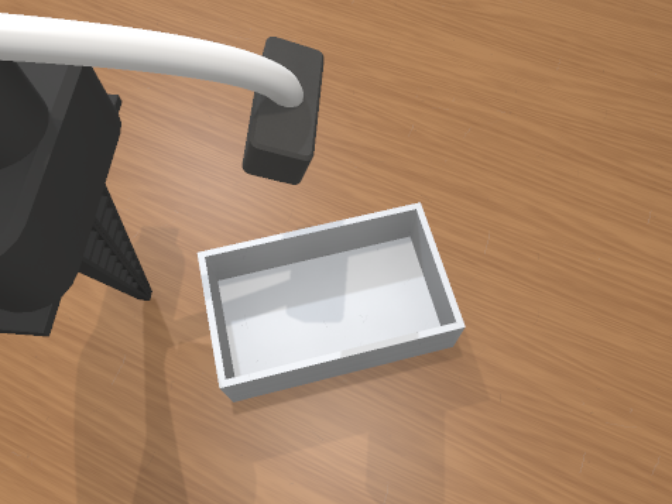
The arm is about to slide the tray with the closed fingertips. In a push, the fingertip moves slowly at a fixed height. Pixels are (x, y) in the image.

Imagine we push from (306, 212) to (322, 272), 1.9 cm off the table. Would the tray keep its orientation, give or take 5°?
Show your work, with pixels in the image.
In the image, it goes mostly down.
The center of mass is at (328, 304).
The push's line passes through the center of mass.
Pushing down, through the center of mass, slides it with almost no turn.
Answer: Yes
